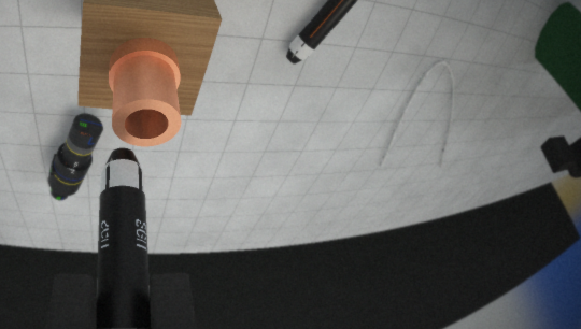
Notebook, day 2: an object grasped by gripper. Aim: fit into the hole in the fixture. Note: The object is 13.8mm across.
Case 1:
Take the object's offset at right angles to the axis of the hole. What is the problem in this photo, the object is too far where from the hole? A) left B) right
A
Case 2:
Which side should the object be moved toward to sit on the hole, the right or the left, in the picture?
right
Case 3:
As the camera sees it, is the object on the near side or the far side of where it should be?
the far side
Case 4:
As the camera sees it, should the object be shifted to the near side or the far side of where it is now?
the near side
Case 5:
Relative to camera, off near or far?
Far
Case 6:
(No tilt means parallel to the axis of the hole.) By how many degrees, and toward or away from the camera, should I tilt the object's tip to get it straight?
2.4 degrees, away from the camera.
